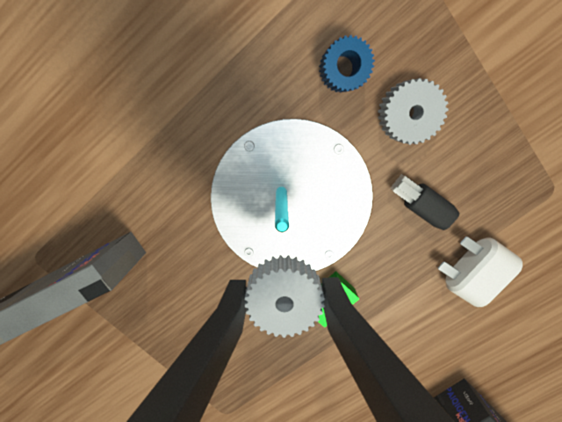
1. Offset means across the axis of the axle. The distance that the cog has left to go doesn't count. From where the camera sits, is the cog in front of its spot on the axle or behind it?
behind

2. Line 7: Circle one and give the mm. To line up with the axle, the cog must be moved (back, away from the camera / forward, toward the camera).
Forward, toward the camera, 31.5 mm

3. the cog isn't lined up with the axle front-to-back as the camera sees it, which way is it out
back, away from the camera
